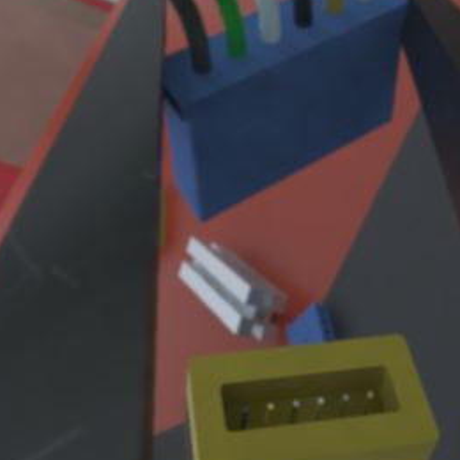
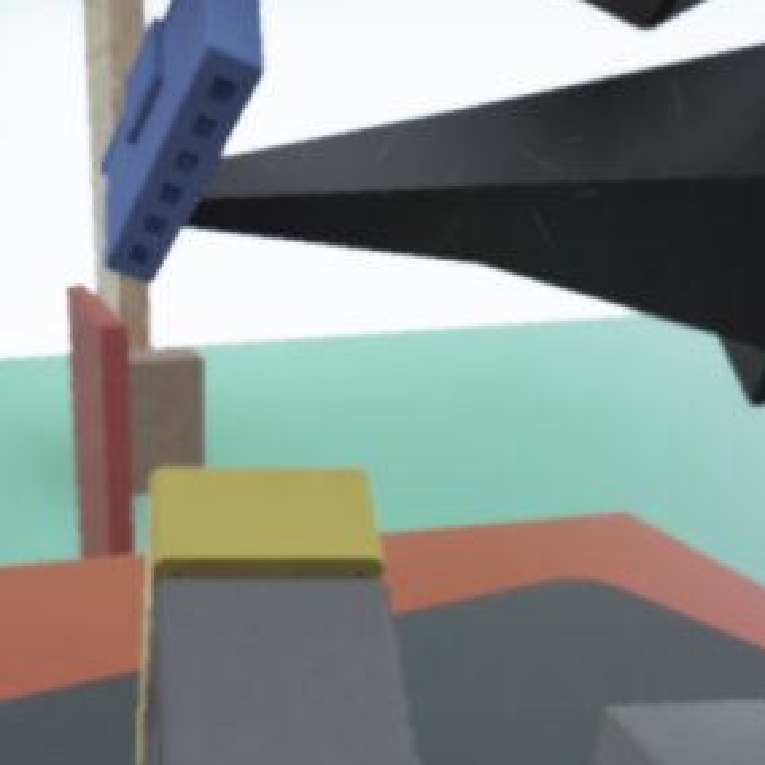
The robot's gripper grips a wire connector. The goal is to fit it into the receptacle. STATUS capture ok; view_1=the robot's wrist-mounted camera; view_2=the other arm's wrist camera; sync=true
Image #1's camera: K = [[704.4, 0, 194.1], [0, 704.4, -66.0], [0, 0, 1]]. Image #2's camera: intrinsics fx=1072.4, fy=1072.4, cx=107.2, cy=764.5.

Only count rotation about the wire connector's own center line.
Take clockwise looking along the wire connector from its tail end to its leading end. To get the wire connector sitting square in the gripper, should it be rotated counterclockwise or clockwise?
clockwise
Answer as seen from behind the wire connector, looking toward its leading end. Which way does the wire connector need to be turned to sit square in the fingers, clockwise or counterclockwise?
clockwise
